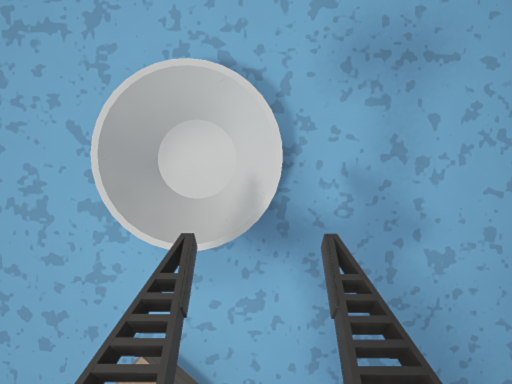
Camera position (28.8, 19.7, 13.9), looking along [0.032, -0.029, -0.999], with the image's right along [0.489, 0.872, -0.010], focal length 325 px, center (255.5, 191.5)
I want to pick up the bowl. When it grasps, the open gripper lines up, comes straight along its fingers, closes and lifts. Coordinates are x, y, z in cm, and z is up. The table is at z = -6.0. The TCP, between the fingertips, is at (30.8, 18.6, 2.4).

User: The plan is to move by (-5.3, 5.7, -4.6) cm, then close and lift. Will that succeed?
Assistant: No

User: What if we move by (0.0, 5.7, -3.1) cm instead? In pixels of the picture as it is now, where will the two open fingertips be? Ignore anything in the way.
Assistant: (319, 165) and (419, 165)

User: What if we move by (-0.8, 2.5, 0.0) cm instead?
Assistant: (244, 186) and (372, 187)

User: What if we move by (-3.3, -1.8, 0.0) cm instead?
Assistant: (104, 183) and (231, 184)

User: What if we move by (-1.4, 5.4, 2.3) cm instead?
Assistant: (322, 119) and (482, 119)

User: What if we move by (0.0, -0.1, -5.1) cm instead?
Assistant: (213, 222) and (301, 222)

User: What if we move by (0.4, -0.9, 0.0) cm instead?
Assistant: (179, 261) and (304, 262)

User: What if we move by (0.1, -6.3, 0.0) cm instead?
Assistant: (47, 324) and (171, 325)
